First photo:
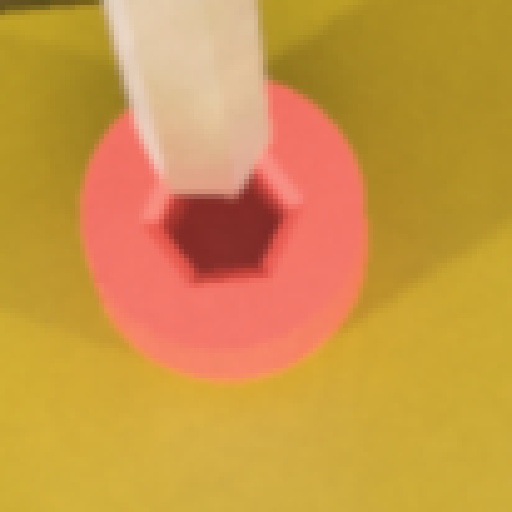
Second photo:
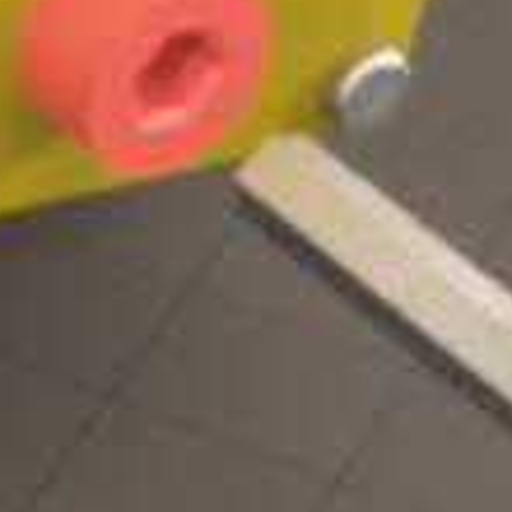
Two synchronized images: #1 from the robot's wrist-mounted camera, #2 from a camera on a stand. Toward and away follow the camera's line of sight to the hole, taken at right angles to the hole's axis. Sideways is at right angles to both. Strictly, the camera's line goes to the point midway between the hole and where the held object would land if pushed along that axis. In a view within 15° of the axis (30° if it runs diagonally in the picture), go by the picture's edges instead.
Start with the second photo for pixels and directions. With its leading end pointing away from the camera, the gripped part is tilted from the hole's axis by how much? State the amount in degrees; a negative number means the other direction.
1

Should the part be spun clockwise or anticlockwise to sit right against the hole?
anticlockwise

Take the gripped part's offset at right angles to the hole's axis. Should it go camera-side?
Yes.

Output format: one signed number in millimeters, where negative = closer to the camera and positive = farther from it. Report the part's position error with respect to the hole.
1.1

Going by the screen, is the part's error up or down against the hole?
The error is down on the screen.

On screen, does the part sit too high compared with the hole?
No

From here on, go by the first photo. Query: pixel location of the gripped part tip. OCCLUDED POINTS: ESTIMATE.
(205, 139)

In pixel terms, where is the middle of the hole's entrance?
(222, 211)

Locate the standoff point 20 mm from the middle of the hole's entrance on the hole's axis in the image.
(205, 113)

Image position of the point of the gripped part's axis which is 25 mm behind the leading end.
(182, 11)

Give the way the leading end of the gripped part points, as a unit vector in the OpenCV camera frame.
[-0.01, 0.26, 0.97]

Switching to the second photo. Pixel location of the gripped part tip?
(268, 171)

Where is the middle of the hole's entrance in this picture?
(179, 78)

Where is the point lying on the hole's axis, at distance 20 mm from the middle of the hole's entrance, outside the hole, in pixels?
(369, 237)

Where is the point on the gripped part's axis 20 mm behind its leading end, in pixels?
(467, 330)

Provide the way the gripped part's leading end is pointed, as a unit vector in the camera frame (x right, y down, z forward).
[-0.49, -0.57, 0.66]

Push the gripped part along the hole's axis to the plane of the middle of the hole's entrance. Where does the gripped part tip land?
(178, 96)

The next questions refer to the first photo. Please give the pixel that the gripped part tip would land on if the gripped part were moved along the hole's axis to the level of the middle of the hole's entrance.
(214, 185)

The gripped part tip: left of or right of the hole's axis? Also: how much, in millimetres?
Left, 0.5 mm

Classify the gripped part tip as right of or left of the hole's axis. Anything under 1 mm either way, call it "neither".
neither
